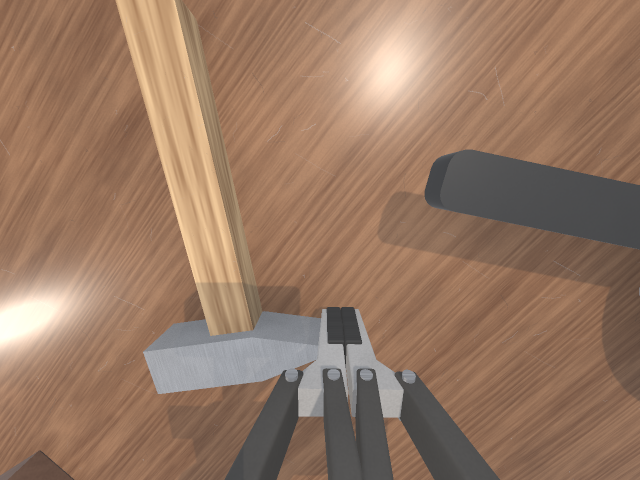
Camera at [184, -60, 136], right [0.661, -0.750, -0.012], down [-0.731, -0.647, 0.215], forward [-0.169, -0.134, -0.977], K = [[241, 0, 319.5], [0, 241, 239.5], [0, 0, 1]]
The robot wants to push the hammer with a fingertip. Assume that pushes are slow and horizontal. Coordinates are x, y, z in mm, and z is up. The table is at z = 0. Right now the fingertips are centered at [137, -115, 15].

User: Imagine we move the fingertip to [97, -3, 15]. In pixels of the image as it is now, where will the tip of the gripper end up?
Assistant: [128, 242]

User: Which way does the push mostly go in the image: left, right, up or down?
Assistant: left

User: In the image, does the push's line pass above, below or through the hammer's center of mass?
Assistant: Above it

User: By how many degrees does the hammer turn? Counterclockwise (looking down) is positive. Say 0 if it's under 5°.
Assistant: 46
